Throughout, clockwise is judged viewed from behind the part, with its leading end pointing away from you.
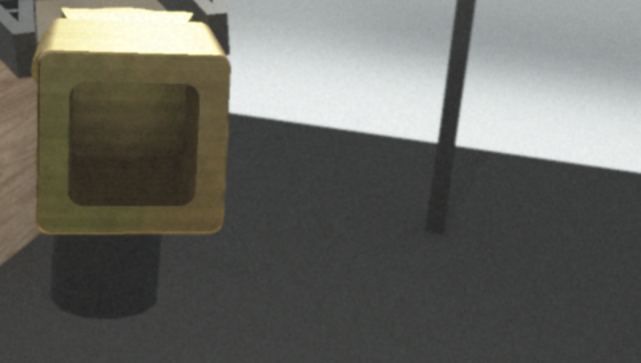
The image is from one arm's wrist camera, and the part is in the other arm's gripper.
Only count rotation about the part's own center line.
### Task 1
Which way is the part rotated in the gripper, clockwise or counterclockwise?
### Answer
Counterclockwise
